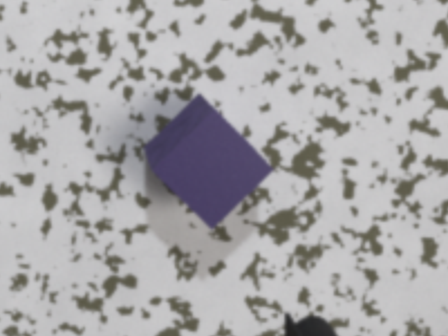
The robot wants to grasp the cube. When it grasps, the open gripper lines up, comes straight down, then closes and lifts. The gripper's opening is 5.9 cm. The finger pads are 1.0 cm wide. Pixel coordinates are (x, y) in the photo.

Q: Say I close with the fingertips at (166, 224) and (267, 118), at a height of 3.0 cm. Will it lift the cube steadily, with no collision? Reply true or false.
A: true
